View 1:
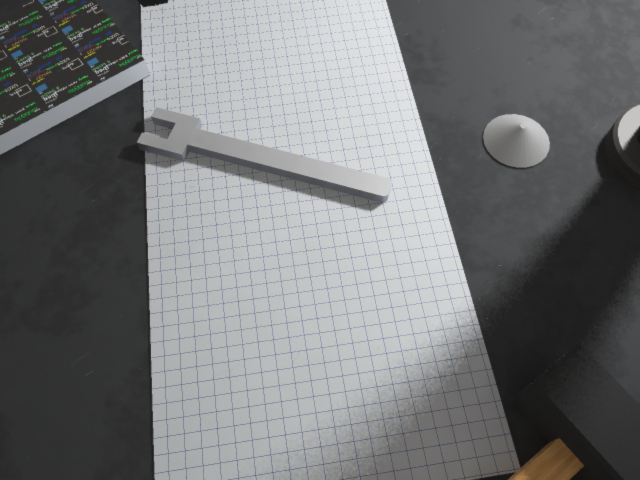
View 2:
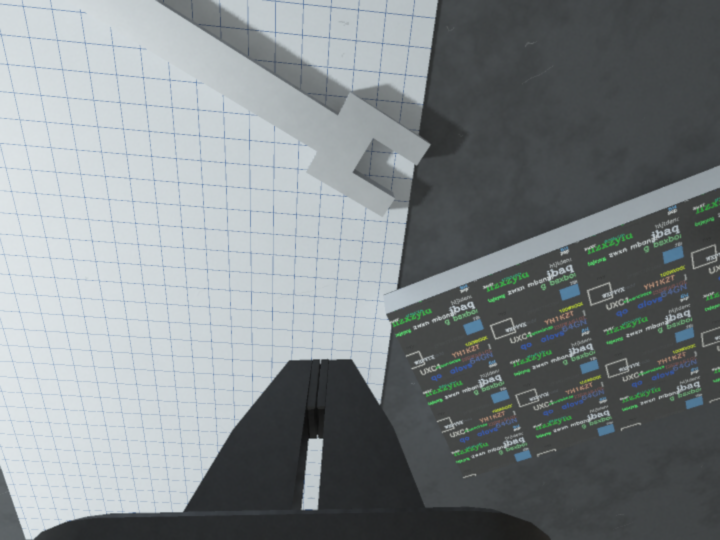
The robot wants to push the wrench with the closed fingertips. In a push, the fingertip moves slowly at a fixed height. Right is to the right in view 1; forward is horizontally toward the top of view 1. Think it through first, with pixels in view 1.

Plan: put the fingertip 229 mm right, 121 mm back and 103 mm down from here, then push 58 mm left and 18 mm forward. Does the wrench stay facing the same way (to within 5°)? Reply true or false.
Center of mass: (254, 156)
Path: (443, 205) to (373, 186)
The line of the push goes through the center of mass.
That leaves almost no lever to turn it.
Answer: true
